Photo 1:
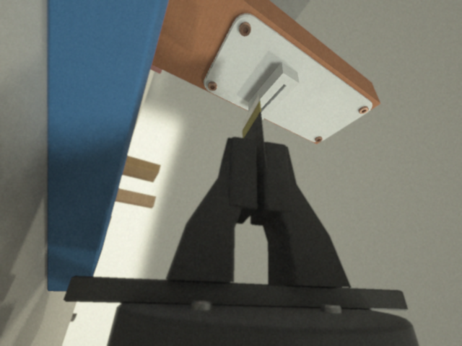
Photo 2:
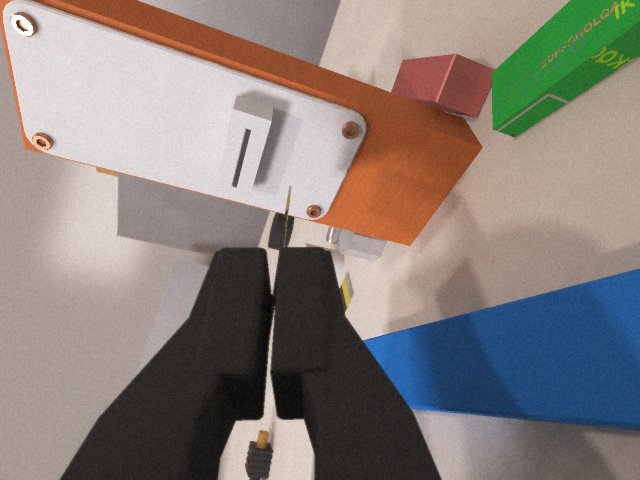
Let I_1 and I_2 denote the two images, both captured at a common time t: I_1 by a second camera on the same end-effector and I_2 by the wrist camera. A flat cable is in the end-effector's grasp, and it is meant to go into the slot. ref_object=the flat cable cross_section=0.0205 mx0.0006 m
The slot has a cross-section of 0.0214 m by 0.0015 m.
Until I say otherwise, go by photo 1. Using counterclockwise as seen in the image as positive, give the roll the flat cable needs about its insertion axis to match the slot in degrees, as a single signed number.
-11.2

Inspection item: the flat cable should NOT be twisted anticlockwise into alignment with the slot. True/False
True

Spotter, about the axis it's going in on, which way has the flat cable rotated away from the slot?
Counterclockwise

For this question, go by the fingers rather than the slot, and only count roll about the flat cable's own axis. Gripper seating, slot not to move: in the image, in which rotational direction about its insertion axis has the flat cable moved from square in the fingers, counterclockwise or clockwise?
Clockwise

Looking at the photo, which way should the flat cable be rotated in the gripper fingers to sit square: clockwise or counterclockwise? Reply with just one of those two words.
counterclockwise

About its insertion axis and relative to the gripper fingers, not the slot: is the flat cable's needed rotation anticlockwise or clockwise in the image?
anticlockwise

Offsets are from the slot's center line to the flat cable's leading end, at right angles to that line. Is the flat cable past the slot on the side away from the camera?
No

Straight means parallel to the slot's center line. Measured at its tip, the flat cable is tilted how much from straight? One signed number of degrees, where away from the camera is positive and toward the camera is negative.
-2.3°

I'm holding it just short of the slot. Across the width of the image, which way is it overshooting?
To the left.

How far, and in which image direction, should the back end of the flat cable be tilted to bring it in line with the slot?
2.9° to the left

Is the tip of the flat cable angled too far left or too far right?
Too far left

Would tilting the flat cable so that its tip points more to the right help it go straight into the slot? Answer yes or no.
yes
